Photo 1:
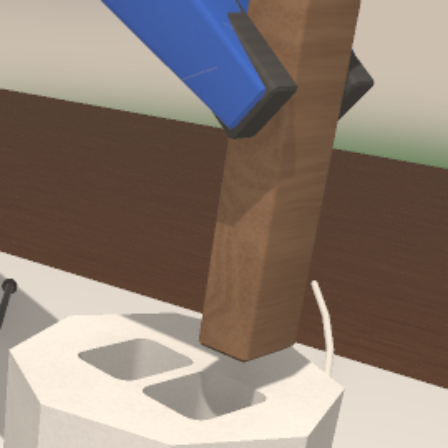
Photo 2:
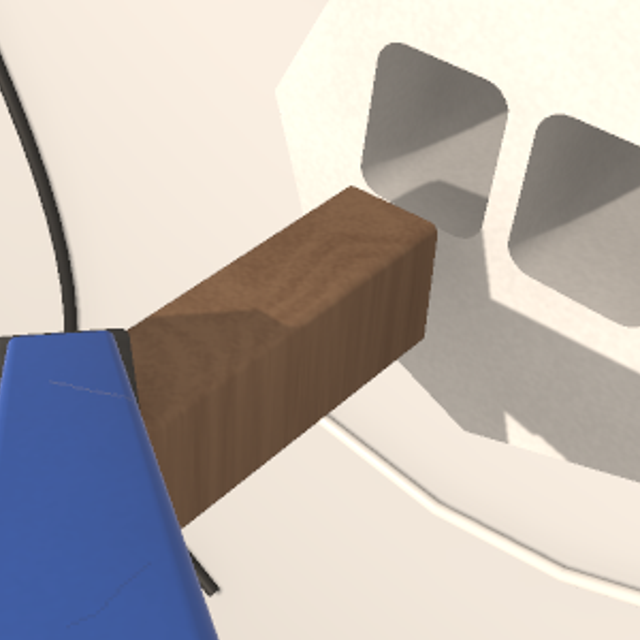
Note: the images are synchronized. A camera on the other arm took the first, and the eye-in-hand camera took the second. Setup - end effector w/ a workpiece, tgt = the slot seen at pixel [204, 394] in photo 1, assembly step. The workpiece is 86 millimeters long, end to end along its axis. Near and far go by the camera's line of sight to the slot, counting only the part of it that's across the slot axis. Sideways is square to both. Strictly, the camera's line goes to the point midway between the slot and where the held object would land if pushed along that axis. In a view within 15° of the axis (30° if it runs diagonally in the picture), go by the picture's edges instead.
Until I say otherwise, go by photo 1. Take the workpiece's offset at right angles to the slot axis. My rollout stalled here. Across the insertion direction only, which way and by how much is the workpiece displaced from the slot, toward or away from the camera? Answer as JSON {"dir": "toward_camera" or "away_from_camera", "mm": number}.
{"dir": "away_from_camera", "mm": 10.2}

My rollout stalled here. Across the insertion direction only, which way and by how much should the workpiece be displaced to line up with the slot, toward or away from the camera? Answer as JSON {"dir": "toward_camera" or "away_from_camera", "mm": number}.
{"dir": "toward_camera", "mm": 10.2}

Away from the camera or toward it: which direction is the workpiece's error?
Away from the camera.

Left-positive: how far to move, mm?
6.2 mm

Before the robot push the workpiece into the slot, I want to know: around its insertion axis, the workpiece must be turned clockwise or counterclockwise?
Clockwise

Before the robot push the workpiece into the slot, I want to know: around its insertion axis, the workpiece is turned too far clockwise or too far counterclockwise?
Too far counterclockwise
